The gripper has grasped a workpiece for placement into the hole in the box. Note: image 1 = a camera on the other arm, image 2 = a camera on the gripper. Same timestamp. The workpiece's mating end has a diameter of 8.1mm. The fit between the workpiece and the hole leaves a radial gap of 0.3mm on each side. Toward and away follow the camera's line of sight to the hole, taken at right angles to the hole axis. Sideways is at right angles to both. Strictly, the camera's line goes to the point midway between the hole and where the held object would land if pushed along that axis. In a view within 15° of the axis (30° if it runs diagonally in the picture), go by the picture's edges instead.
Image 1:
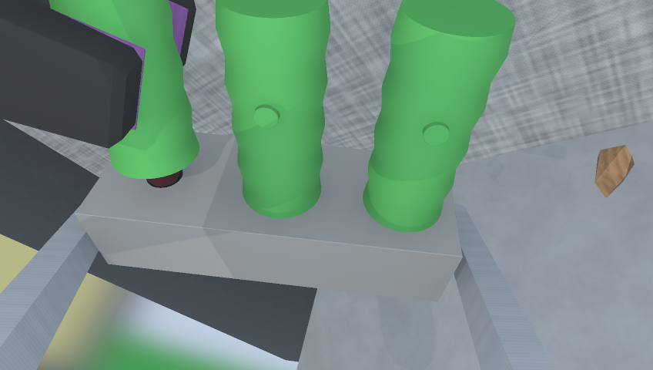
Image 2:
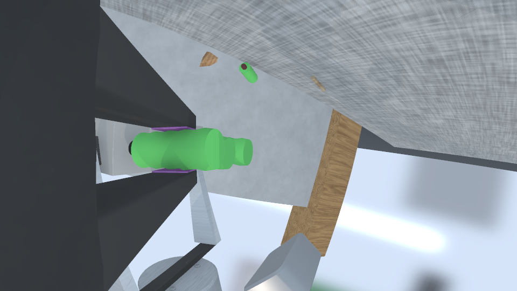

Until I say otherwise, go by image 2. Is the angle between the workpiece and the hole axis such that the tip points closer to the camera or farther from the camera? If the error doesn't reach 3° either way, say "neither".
neither
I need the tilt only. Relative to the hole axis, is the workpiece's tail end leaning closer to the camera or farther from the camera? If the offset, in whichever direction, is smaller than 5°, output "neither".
neither
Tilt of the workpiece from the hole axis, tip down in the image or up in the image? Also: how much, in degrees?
down, 5°
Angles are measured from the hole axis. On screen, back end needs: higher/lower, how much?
Lower, 5°
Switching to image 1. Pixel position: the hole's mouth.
[164, 175]
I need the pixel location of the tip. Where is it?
[164, 177]
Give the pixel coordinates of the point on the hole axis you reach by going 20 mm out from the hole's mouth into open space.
[140, 107]
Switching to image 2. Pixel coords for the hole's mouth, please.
[134, 148]
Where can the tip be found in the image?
[135, 150]
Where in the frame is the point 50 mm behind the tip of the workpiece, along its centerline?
[209, 149]
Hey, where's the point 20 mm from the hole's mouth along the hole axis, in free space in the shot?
[159, 150]
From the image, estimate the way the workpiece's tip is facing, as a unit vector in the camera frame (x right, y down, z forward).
[-0.94, 0.02, 0.34]
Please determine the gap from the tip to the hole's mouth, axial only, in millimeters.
0.4 mm
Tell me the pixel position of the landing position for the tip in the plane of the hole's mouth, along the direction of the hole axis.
[134, 150]
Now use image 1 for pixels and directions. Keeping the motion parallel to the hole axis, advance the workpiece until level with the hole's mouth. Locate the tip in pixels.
[164, 178]
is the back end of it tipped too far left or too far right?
right
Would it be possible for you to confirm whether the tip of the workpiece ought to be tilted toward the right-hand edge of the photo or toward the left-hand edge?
It ought to be tilted toward the right-hand edge.
